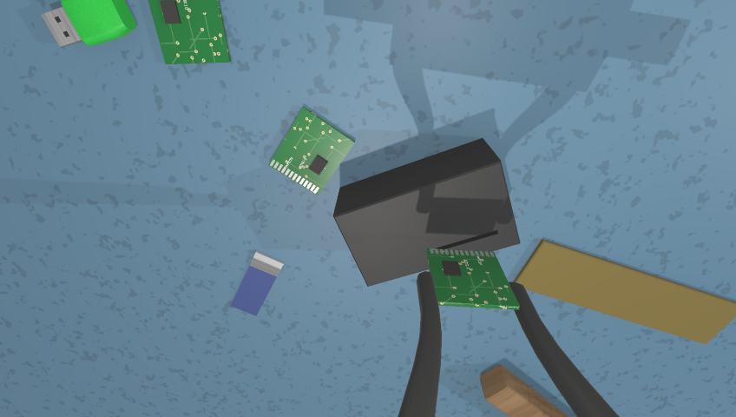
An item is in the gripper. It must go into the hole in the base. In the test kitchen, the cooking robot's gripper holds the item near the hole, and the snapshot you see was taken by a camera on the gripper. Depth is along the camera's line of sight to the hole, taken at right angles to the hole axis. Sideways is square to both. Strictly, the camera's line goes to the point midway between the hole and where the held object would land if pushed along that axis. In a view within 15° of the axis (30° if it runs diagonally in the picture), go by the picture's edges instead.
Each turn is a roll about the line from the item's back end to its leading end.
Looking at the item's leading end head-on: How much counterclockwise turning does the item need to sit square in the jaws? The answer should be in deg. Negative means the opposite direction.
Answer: 6
